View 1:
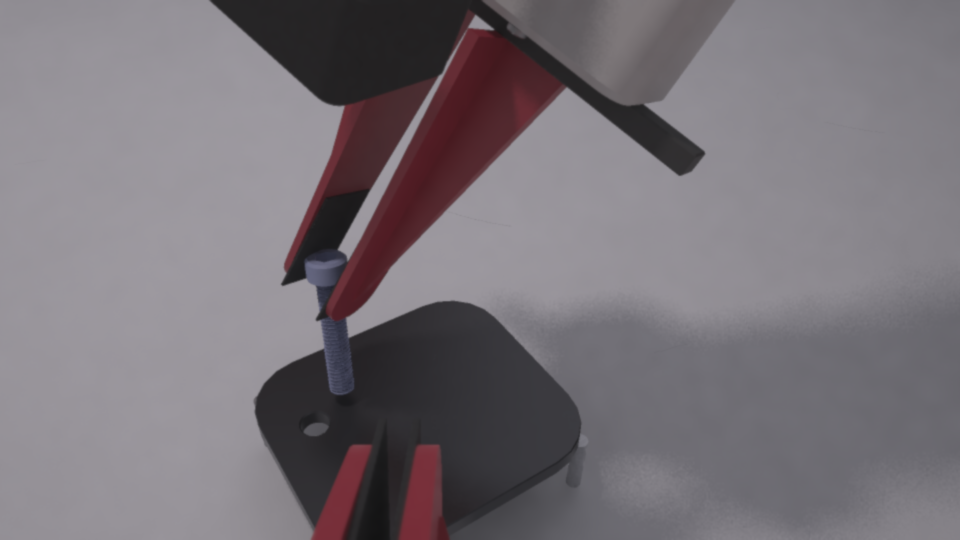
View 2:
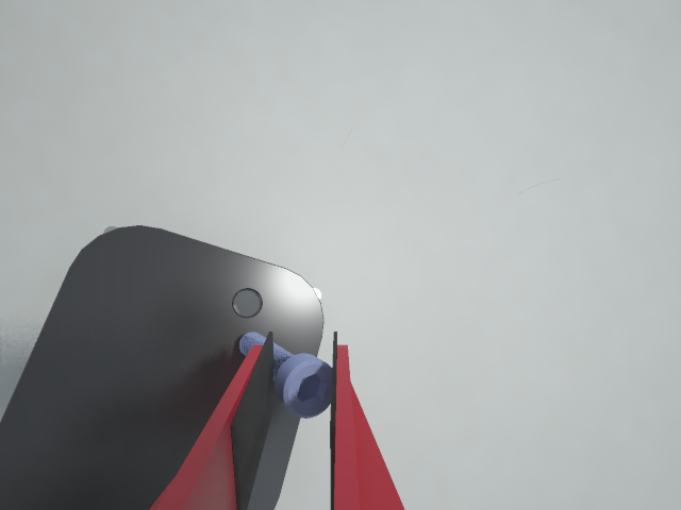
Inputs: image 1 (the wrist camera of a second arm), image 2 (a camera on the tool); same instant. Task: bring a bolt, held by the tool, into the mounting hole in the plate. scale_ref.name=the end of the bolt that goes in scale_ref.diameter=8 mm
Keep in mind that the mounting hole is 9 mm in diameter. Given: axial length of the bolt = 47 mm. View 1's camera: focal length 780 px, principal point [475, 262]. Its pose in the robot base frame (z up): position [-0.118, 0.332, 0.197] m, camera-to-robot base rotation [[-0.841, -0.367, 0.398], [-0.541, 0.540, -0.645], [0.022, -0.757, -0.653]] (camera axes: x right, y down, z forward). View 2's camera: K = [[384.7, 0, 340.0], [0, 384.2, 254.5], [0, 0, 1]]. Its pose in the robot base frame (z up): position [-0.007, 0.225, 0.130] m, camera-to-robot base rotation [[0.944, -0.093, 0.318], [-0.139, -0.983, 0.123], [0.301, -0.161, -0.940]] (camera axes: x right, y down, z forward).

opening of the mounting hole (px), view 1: [314, 423]
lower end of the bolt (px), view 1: [342, 387]
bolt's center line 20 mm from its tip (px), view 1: [335, 334]
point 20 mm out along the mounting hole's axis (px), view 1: [307, 381]
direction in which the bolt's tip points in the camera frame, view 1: [0.03, 0.89, 0.45]
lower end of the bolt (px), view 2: [251, 343]
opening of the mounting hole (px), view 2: [247, 303]
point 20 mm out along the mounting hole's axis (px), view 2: [252, 300]
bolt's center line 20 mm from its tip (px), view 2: [271, 359]
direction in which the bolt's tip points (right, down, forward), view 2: [-0.48, 0.00, 0.88]
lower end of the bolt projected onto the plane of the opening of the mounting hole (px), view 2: [250, 343]
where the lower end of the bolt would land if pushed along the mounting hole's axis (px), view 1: [343, 396]
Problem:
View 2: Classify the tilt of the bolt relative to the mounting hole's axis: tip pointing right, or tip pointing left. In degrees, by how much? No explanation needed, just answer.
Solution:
11° left
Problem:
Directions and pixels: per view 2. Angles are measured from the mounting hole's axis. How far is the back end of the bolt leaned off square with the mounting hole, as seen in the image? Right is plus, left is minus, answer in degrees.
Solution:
11°
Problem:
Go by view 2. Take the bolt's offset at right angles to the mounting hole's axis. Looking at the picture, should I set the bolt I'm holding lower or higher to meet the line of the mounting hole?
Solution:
higher
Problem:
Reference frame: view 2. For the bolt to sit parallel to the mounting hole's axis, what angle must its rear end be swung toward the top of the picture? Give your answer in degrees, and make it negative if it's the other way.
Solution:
+9
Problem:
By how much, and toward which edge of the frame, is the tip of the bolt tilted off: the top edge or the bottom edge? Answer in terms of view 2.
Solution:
9° toward the top edge
